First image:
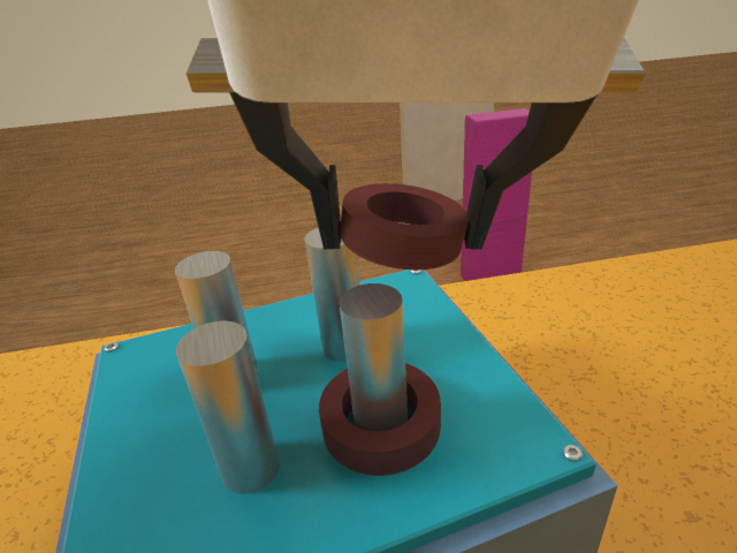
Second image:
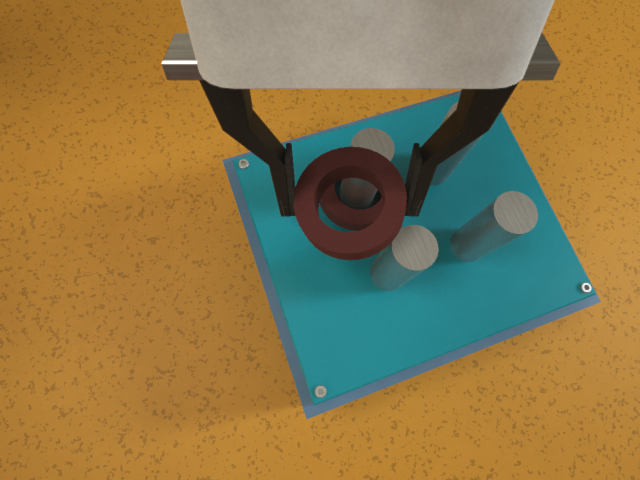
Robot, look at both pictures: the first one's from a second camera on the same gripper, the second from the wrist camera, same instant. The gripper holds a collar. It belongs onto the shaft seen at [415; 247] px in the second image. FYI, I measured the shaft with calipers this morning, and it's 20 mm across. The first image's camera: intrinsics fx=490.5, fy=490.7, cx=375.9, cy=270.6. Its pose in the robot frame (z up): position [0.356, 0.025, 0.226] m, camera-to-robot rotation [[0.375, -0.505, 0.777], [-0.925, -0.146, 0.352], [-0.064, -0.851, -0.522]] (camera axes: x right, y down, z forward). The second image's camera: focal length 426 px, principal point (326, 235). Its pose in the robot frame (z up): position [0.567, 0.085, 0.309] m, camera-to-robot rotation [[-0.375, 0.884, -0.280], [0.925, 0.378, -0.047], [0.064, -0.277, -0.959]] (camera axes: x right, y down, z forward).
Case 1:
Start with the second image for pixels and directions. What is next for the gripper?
Tilt the collar's back end 11 degrees to the right, pivoting on its leading end. Move the collar 27.5 mm to the right and 14.9 mm toward the bottom of the picture. Then push it straight on.
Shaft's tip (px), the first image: (329, 236)
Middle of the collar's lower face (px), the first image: (400, 238)
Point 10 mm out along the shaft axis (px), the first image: (326, 213)
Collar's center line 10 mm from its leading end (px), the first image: (404, 213)
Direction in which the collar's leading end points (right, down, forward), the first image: [-0.12, 0.85, 0.51]
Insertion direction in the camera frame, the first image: [0.06, 0.85, 0.52]
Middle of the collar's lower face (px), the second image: (351, 208)
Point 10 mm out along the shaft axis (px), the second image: (421, 241)
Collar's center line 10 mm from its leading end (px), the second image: (349, 200)
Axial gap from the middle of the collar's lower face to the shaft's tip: 5.0 mm
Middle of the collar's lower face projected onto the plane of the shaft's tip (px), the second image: (349, 212)
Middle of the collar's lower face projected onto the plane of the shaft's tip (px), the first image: (401, 250)
